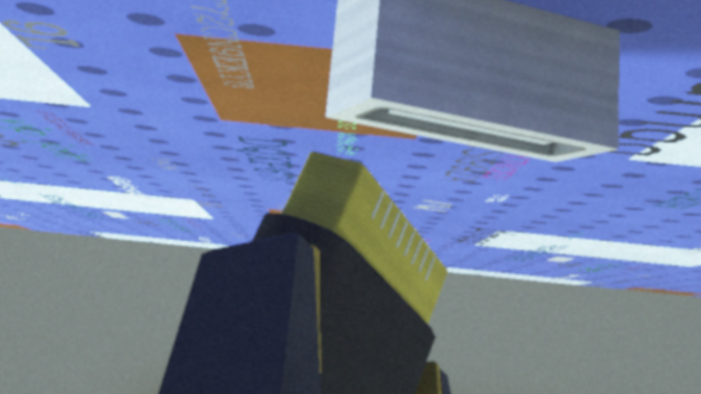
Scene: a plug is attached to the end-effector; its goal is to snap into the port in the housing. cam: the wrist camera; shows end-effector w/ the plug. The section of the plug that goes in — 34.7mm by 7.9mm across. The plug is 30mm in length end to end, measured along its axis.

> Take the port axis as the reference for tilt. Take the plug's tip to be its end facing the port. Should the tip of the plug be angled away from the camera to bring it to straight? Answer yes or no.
no
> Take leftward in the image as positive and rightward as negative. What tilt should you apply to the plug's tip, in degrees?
16.9°
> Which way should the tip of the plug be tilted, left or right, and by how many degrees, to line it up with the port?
Left, 16.9 degrees
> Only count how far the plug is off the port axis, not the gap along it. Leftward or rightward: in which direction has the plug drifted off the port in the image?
Leftward
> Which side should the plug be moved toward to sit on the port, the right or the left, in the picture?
right
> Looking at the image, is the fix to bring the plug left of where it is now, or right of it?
The fix is to bring it right.
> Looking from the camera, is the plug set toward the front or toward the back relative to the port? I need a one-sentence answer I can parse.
It is set toward the front.
